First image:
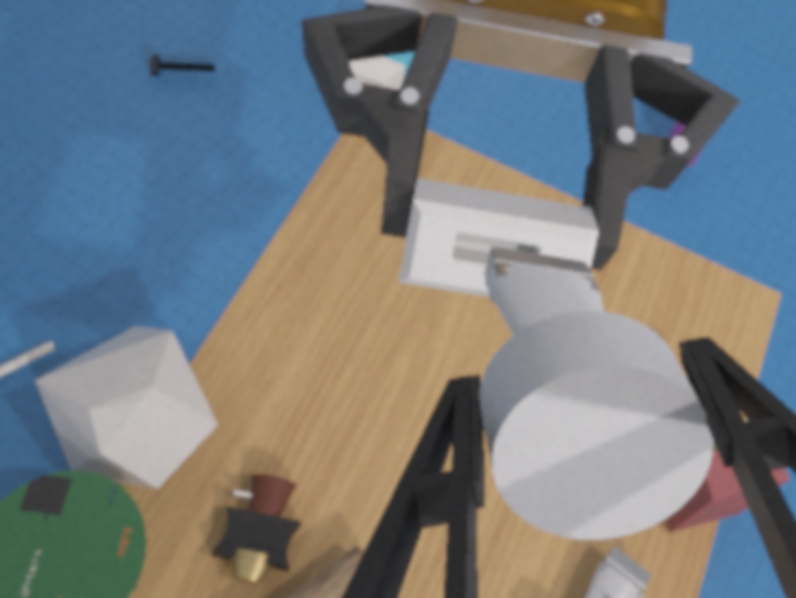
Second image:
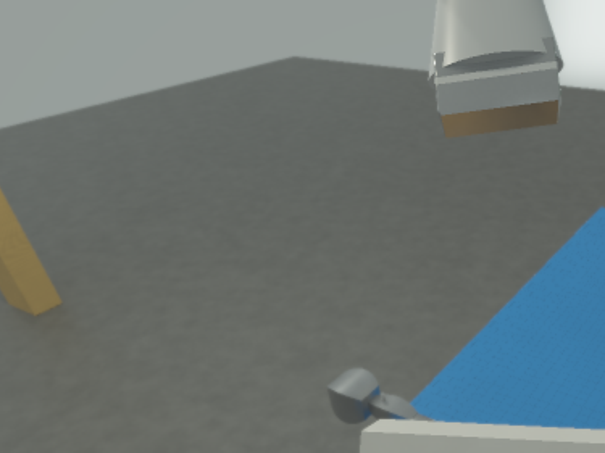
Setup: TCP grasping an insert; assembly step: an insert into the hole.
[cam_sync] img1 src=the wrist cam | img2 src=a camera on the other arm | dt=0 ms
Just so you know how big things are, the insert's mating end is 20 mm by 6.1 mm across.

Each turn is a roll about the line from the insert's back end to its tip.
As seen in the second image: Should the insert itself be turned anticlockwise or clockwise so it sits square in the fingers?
Clockwise

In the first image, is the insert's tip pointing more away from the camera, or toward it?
Away

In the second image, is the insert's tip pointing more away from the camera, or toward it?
Toward

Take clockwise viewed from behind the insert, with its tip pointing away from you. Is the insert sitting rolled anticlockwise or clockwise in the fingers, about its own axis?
Clockwise

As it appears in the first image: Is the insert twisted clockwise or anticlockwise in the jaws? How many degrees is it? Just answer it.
23 degrees clockwise
